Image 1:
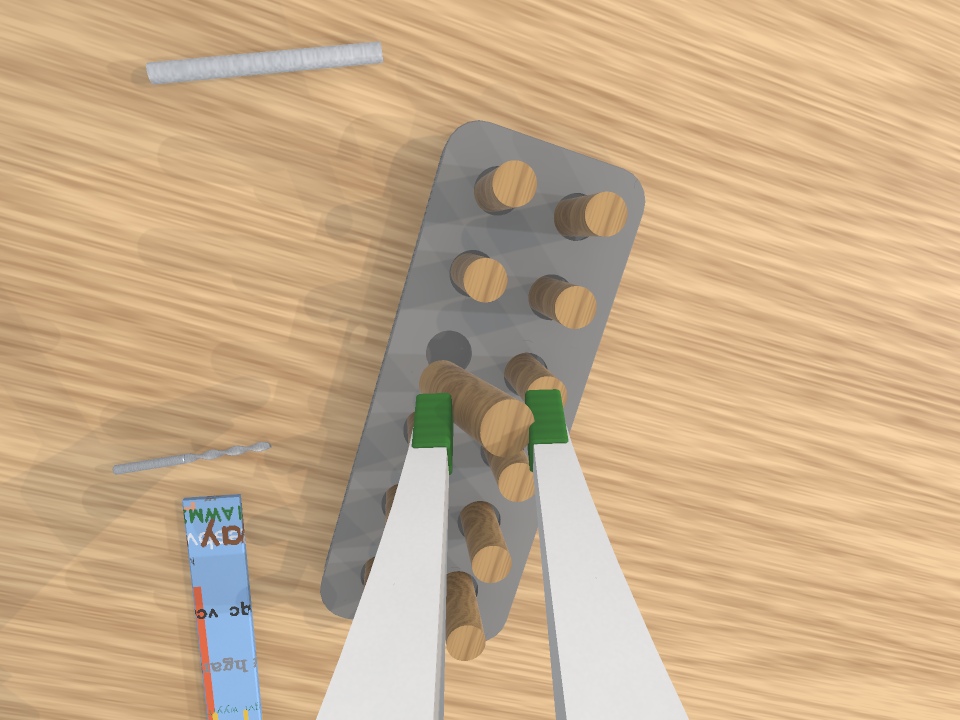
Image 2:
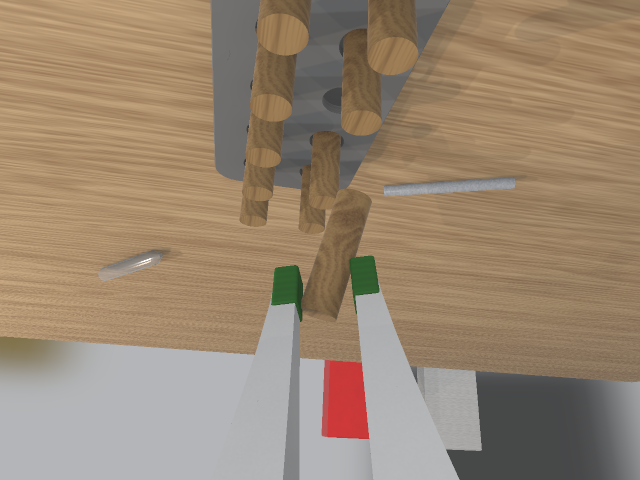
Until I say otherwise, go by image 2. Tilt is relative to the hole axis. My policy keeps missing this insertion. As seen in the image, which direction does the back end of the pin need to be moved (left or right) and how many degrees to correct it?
Right, 15 degrees

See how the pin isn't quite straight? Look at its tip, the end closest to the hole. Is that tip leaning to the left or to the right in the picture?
Right

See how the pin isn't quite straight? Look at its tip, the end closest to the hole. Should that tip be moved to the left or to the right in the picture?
Left

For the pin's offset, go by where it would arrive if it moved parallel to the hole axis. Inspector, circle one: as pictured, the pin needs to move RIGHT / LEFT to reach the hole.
Left
